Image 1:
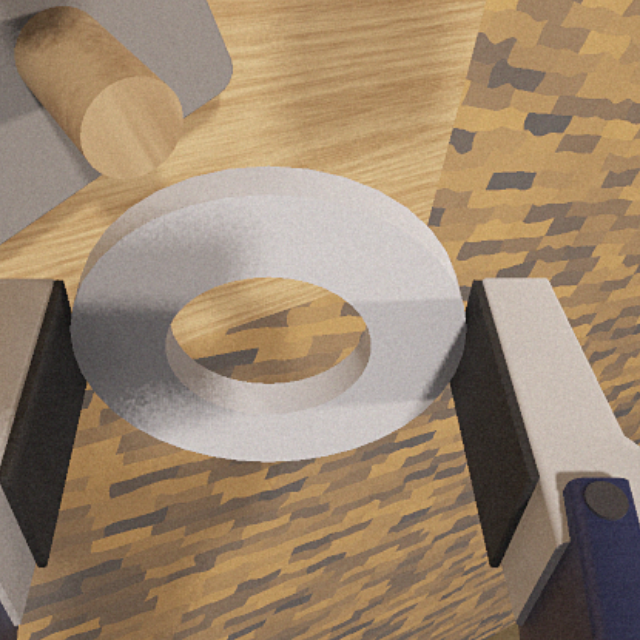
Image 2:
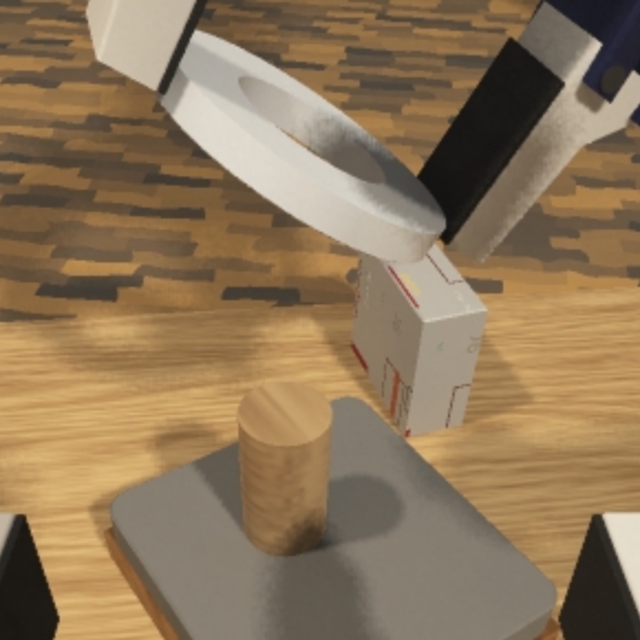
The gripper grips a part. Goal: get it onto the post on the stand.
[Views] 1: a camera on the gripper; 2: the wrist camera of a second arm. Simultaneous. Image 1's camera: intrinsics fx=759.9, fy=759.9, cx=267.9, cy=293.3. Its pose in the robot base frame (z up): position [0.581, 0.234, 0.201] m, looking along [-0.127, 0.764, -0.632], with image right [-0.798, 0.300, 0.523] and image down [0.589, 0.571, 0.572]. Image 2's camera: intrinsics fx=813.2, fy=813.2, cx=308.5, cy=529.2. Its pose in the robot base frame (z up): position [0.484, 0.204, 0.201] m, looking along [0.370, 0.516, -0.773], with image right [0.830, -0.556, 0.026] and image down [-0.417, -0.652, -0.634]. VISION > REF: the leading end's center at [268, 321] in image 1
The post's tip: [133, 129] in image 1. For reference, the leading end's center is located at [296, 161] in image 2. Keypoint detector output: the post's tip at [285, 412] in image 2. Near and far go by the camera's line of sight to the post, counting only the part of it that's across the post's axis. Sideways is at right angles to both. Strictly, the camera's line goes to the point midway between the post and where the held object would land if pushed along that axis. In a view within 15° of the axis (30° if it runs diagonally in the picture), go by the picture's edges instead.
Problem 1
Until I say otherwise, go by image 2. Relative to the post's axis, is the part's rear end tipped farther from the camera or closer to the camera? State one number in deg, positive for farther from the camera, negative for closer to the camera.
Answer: 10
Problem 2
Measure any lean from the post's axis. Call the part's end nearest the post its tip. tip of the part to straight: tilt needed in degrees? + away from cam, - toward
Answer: +10°
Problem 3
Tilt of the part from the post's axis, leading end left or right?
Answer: Left
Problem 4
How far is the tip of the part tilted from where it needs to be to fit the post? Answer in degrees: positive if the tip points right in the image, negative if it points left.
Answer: -30°
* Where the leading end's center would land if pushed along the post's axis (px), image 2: [292, 396]
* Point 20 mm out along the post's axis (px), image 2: [285, 345]
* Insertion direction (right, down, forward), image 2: [-0.03, 0.63, 0.77]
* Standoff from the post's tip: 58.3 mm
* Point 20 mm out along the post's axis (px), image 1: [176, 175]
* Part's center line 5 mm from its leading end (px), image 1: [268, 344]
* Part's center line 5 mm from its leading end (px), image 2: [309, 137]
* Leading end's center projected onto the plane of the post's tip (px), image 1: [123, 156]
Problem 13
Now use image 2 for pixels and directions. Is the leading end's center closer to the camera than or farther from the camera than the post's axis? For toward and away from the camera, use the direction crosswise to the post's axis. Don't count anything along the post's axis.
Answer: Farther
